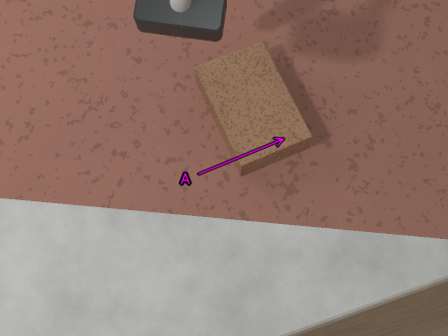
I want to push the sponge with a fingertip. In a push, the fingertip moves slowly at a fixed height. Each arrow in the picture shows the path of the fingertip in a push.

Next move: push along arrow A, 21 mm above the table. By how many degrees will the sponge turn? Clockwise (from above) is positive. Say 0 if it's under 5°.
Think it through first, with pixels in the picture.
The push goes from (198, 174) to (283, 139).
In the picture, it goes mostly right.
The center of mass is at (251, 107).
The push's line passes below the center of mass.
Pushing right, below the center of mass, turns it counterclockwise.
Answer: -37
